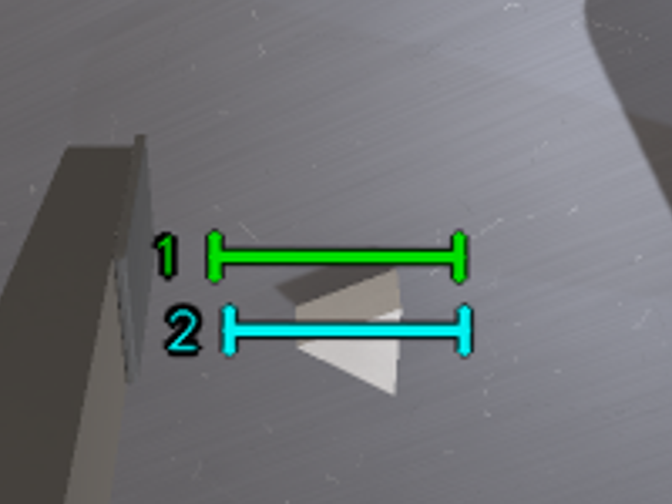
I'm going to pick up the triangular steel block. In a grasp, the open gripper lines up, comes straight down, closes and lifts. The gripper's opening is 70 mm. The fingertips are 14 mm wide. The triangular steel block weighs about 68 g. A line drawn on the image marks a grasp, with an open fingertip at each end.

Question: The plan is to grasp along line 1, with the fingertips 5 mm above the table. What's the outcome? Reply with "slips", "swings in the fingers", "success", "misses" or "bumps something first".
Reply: misses
